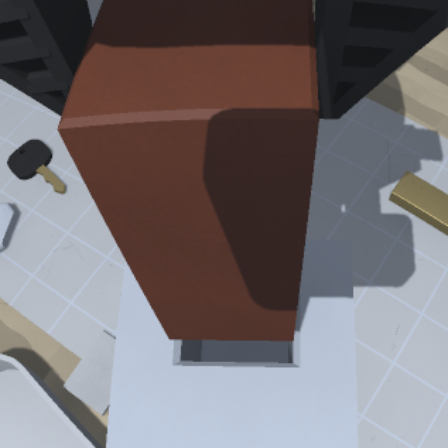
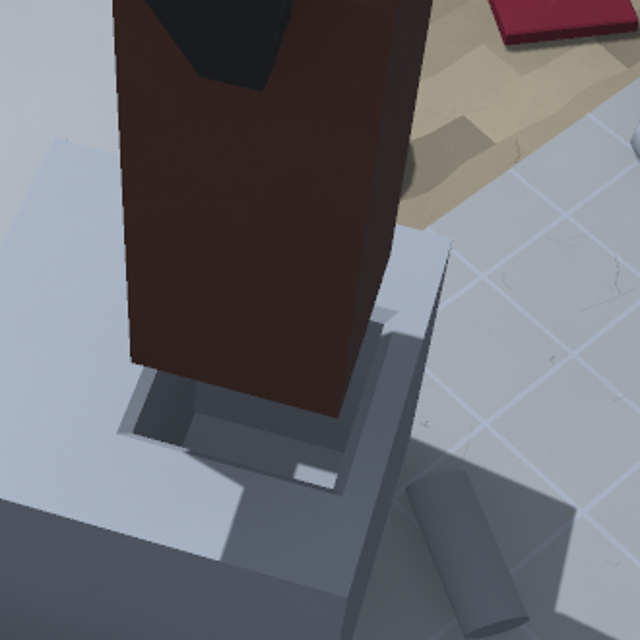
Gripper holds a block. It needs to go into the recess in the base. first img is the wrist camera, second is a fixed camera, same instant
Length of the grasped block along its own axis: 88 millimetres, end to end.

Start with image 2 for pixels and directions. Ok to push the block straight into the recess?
Yes. It's lined up and straight, so push it straight in.
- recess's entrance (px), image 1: [237, 306]
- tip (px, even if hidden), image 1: [233, 284]
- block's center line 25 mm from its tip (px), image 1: [226, 241]
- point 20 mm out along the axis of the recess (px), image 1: [234, 279]
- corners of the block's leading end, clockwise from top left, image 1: [182, 236], [290, 236], [289, 339], [173, 337]
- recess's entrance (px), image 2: [261, 370]
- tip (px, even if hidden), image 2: [263, 310]
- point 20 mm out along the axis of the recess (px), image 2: [266, 302]
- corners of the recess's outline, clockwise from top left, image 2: [195, 268], [385, 317], [333, 483], [131, 427]
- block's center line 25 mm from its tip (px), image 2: [270, 213]
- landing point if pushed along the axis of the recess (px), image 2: [260, 369]
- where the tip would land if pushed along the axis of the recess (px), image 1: [237, 308]

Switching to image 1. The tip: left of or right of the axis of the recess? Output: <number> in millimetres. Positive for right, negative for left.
-0.3

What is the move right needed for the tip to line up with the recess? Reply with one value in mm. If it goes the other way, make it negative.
0.3

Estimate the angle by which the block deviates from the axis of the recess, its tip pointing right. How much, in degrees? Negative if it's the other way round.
0

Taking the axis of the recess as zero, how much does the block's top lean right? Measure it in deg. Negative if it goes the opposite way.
0
